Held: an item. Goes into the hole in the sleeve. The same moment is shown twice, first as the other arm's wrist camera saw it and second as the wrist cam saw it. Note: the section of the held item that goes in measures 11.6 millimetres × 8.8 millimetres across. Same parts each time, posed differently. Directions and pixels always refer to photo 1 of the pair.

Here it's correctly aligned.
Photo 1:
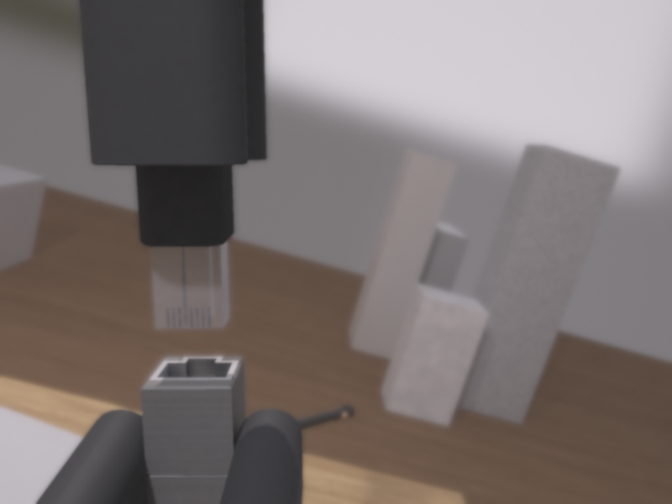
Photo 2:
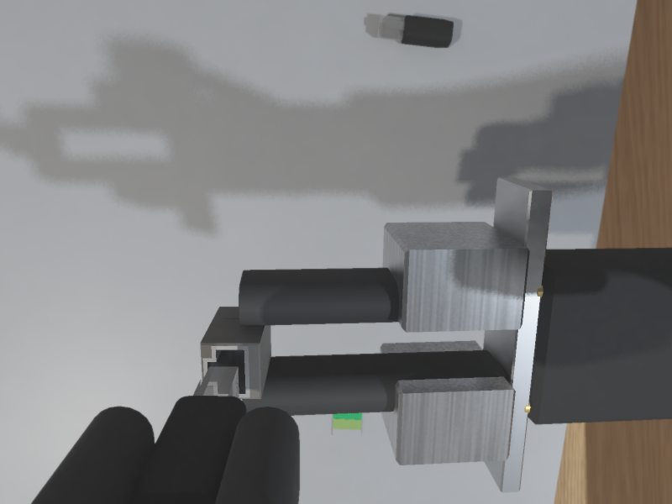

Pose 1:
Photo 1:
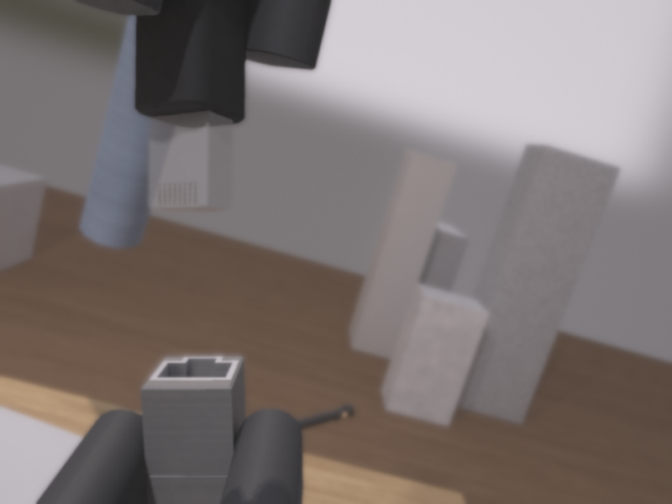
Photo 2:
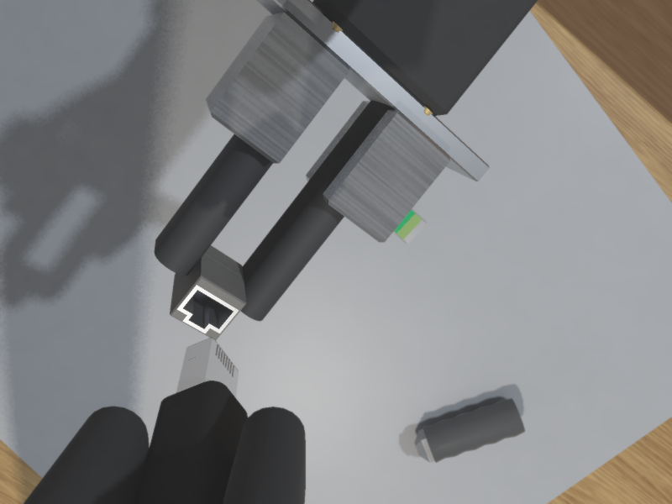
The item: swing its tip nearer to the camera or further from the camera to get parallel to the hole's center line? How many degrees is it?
10.1 degrees further
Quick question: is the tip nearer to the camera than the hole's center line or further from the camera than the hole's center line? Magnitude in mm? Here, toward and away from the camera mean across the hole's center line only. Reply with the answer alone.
4 mm nearer
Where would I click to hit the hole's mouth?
x=195, y=370
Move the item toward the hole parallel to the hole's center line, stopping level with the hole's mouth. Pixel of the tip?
x=198, y=378

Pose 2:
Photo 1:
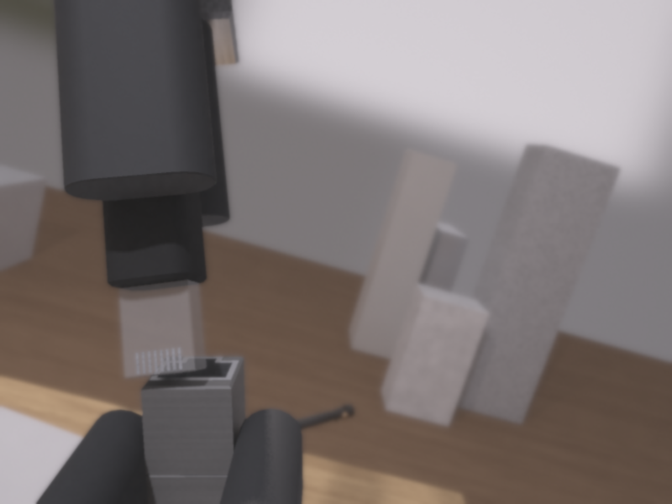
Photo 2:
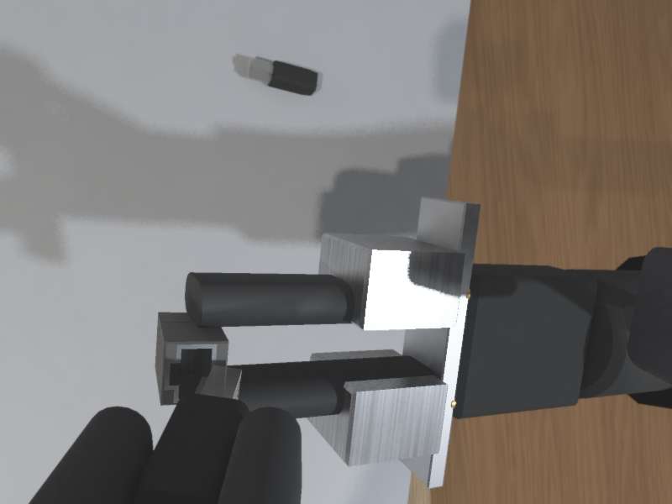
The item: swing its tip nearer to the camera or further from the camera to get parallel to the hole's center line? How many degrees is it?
20.0 degrees further
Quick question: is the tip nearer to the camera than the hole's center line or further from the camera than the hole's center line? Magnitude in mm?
6 mm nearer
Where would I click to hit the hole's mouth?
x=195, y=370
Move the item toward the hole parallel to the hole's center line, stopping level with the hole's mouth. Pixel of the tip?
x=167, y=385

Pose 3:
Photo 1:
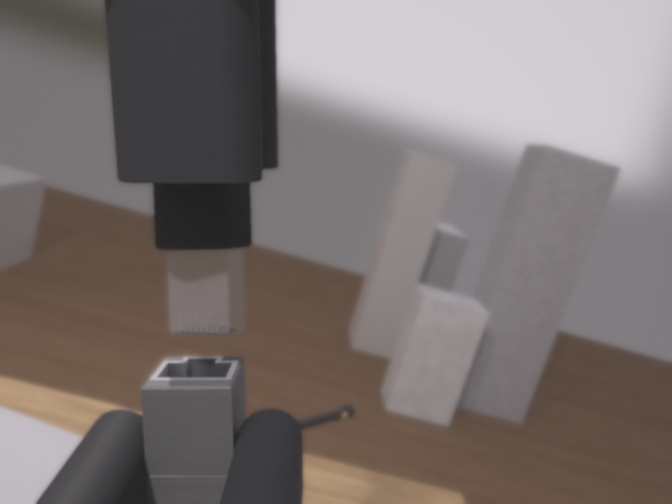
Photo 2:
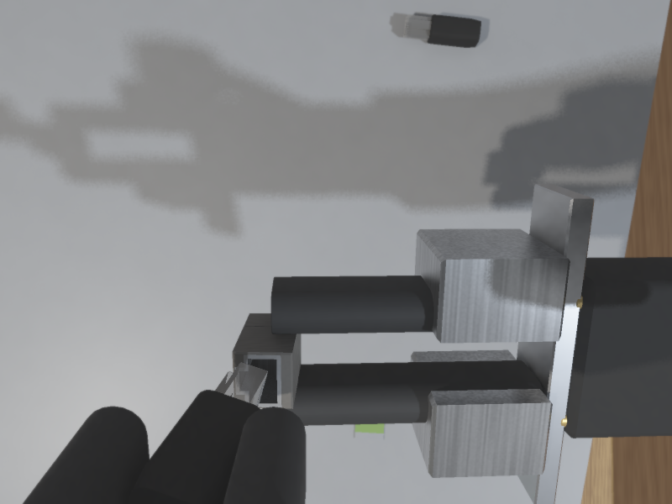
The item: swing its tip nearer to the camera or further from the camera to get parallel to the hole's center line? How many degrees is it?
7.9 degrees further
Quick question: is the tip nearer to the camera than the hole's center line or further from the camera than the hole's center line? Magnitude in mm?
2 mm further
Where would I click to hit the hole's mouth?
x=195, y=370
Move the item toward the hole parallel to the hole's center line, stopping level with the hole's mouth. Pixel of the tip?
x=209, y=365

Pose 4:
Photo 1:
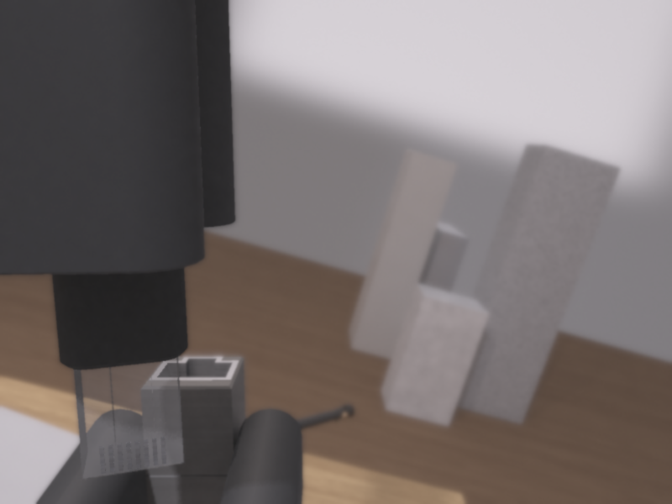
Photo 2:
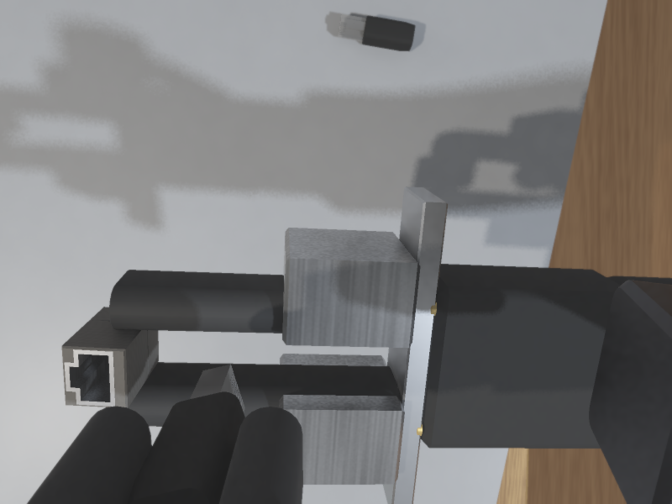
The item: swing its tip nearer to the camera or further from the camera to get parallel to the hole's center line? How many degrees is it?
0.0 degrees
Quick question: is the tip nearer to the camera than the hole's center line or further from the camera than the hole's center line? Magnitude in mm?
28 mm nearer
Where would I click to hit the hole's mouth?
x=195, y=370
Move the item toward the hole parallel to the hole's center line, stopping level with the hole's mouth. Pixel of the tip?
x=135, y=460
